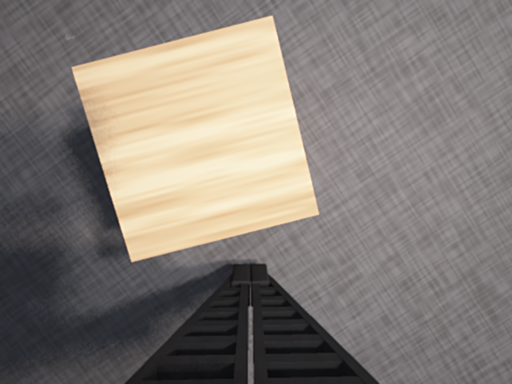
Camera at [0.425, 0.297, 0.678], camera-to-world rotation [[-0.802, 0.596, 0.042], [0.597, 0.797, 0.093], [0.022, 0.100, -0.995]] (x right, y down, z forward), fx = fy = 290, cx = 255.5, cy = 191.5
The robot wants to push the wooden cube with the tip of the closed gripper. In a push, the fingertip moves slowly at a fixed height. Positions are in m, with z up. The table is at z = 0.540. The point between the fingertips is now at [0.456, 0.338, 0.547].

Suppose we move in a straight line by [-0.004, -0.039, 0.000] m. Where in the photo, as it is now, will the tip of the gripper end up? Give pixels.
[205, 202]

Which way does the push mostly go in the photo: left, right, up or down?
up

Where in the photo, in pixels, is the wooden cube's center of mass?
[212, 148]

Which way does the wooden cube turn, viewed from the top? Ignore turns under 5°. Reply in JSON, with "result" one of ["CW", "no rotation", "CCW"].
{"result": "CW"}
